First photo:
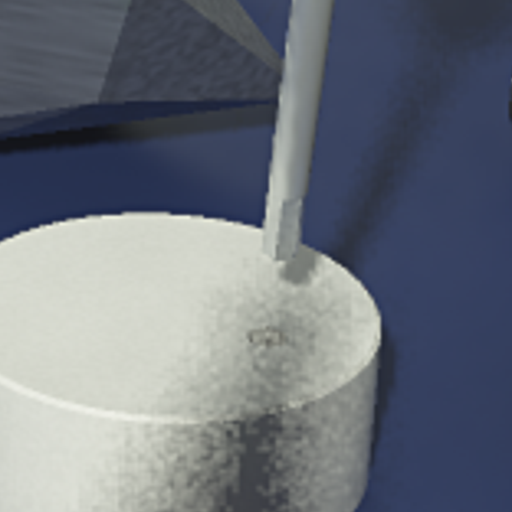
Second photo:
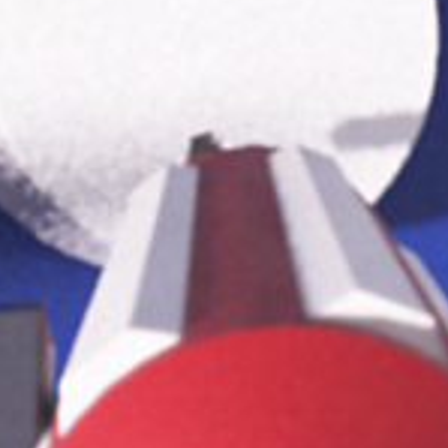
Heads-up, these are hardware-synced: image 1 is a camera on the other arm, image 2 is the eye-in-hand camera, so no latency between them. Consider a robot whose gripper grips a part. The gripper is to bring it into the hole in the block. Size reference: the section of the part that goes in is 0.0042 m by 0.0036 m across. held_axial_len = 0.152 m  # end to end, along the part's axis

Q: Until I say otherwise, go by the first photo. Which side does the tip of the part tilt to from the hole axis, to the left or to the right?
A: Left
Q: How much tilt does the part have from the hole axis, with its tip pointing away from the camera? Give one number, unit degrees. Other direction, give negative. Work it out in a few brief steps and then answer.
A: If it were straight, the part would be seen about 63° from end-on
It's seen about 42° from end-on
Its back end leans 63 - 42 = 21° nearer to the camera, so its tip points further from the camera
Answer: 21
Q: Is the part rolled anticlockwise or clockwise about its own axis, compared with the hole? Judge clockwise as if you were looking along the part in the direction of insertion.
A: Clockwise
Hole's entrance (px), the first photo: (267, 337)
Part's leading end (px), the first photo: (280, 249)
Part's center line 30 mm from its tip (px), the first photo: (306, 51)
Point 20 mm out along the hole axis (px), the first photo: (279, 171)
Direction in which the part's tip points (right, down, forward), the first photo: [-0.10, 0.73, 0.68]
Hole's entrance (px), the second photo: (208, 152)
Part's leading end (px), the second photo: (240, 155)
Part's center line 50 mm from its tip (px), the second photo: (247, 215)
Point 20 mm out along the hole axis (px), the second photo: (282, 139)
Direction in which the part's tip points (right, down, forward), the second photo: [-0.05, -0.10, 0.99]
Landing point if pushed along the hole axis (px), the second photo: (200, 162)
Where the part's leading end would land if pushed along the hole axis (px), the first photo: (273, 341)
